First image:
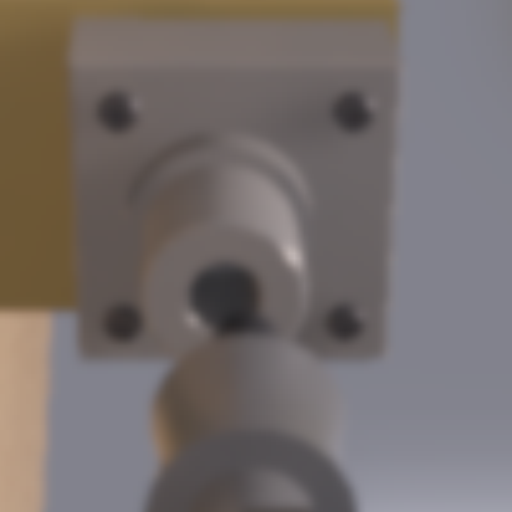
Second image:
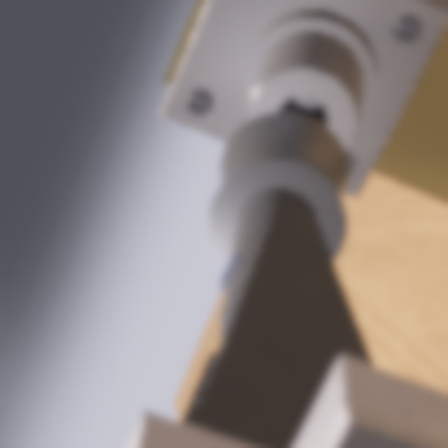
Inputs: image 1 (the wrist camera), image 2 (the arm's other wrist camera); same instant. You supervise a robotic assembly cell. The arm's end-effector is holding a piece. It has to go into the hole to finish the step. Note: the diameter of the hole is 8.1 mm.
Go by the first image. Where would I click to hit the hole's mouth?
(224, 299)
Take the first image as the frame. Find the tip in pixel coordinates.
(245, 341)
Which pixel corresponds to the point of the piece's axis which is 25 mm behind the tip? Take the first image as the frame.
(249, 470)
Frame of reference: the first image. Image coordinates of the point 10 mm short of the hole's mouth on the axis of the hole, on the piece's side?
(227, 340)
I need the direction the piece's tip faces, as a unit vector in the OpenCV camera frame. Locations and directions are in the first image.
[-0.03, -0.47, 0.88]
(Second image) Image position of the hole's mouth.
(302, 120)
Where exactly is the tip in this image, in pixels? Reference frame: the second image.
(289, 129)
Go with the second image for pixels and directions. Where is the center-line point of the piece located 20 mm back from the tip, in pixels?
(283, 183)
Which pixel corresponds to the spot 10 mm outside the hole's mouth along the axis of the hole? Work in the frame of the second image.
(297, 146)
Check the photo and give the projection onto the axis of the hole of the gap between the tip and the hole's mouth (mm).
8 mm
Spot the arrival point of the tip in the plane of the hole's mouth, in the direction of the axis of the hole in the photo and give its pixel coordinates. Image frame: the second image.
(294, 109)
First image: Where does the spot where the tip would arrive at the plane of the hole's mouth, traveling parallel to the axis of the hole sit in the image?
(242, 308)
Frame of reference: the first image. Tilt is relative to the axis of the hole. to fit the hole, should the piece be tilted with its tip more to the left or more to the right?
left
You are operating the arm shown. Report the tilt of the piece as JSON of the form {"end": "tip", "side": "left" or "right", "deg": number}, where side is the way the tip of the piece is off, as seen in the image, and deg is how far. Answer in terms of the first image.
{"end": "tip", "side": "right", "deg": 2}
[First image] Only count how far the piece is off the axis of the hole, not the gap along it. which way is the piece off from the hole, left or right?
right
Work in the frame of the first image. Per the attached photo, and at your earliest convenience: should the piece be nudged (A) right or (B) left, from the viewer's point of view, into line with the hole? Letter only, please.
B
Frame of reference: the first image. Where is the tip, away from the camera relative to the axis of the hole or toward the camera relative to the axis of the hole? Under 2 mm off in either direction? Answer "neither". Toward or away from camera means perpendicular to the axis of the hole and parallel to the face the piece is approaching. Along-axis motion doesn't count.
neither
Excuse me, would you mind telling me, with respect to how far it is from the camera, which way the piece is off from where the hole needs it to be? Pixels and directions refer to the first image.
Too far from the camera
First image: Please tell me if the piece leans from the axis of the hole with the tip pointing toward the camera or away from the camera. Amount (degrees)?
toward, 1°
